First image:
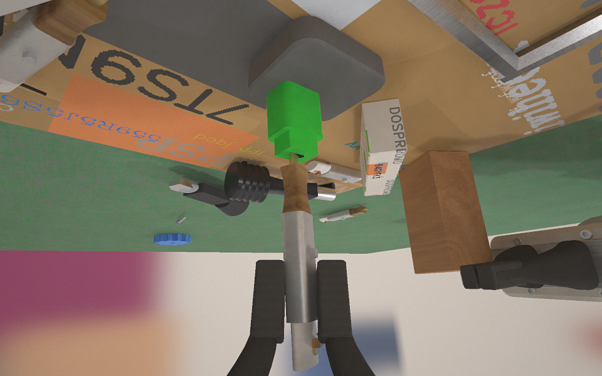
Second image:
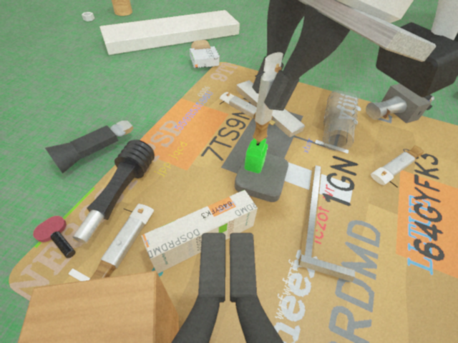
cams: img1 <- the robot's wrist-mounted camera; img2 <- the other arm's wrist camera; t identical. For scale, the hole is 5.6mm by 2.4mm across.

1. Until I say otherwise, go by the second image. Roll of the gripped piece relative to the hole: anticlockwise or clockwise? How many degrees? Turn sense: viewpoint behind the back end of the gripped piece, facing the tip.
28° clockwise
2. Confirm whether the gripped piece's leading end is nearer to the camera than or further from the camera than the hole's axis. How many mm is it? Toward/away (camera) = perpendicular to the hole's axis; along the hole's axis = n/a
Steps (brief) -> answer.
The second image: tip at (259, 141), hole at (258, 143)
The first image: tip at (293, 154), hole at (296, 155)
Let g be the gap along the axis, d the offset away from the second image's camera, and s the offset to the right in the second image
s ≈ 0.3 mm
In the second image it looks 1.0 mm out along the axis: 0.72 g + 0.69 d = 1.0
In the first image it looks -0.2 mm out along the axis: 0.92 g - 0.2 d - 0.33 s = -0.2
Solving: g = 0.2 mm, d = 1.3 mm
=> 1.3 mm further
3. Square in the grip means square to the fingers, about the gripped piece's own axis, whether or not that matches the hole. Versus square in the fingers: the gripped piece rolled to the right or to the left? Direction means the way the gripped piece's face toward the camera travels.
right
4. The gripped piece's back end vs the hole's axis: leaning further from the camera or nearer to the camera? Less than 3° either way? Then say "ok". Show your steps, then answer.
If it were straight, the gripped piece would be seen about 47° from end-on
It's seen about 47° from end-on
Its back end leans 47 - 47 = 0°
=> ok
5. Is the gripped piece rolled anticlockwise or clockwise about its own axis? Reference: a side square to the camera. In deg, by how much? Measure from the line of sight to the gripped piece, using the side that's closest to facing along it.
Unclear from this view: probably between 48° clockwise and 0°. I'd look again from closer, or from another side.
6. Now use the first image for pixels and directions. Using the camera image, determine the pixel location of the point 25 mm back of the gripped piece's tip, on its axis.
(298, 231)
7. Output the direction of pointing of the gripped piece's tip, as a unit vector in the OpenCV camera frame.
[-0.06, -0.95, 0.29]
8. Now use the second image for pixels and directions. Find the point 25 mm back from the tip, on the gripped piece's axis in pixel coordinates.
(264, 112)
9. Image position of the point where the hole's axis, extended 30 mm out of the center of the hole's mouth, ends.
(264, 107)
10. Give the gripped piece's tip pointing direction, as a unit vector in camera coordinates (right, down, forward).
[-0.04, 0.63, 0.78]
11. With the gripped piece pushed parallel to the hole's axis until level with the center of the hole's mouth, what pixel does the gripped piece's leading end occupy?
(259, 141)
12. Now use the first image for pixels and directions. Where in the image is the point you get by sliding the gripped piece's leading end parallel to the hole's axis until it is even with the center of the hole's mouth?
(293, 154)
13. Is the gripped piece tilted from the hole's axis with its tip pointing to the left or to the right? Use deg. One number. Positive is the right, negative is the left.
0
